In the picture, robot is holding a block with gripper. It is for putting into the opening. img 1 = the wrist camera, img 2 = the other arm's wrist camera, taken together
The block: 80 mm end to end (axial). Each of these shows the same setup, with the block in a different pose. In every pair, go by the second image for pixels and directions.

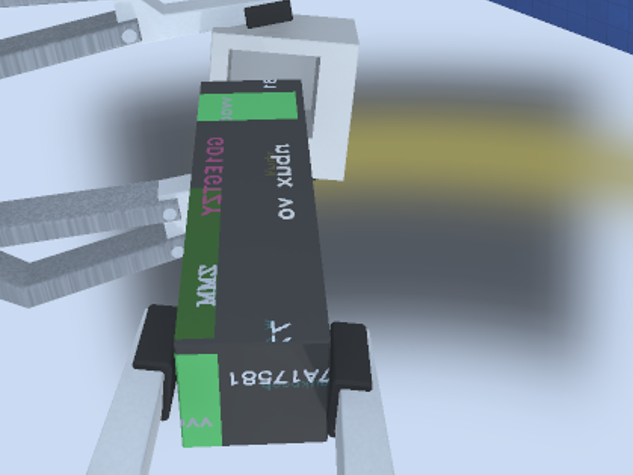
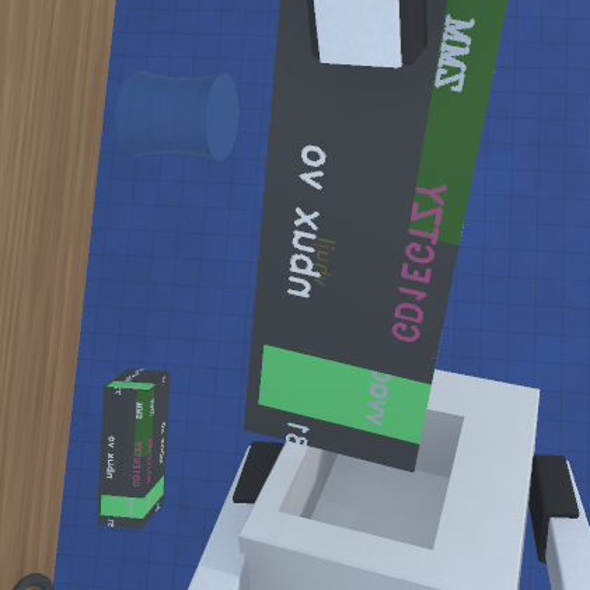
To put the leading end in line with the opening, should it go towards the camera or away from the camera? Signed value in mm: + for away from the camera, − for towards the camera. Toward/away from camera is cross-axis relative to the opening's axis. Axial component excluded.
3.5
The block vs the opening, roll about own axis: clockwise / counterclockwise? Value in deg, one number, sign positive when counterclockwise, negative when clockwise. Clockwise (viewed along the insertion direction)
5
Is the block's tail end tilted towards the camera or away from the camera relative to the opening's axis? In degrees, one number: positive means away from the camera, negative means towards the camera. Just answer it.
1
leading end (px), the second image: (350, 388)

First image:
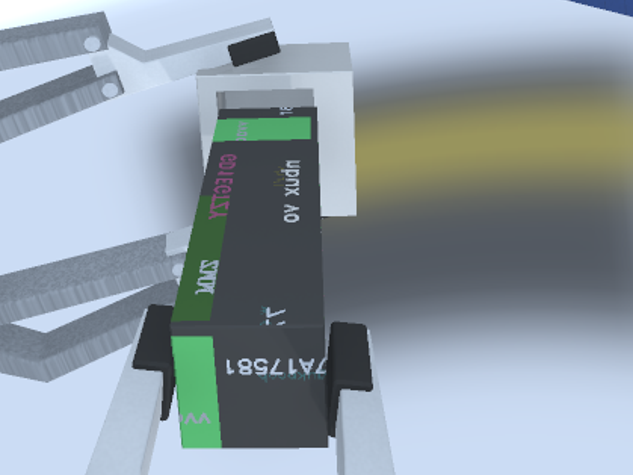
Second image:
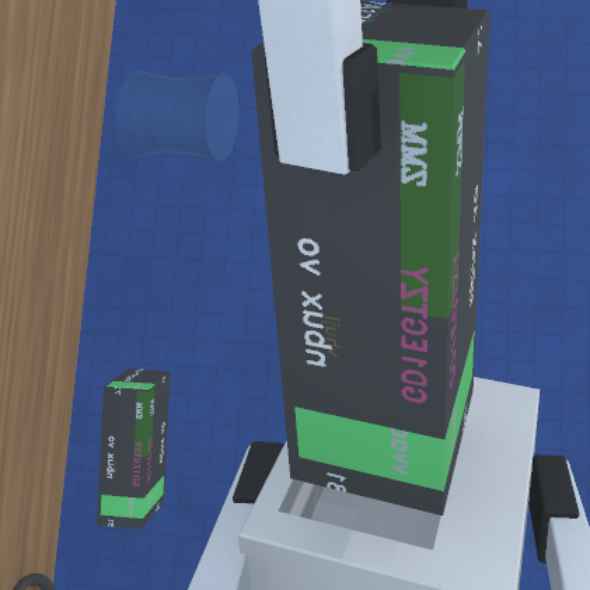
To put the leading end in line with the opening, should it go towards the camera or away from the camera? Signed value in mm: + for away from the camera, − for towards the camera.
-0.6
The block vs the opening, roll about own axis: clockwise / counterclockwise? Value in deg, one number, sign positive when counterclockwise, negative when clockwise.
0
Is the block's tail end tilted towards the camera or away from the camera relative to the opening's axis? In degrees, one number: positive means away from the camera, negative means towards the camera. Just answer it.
0
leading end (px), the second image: (388, 432)
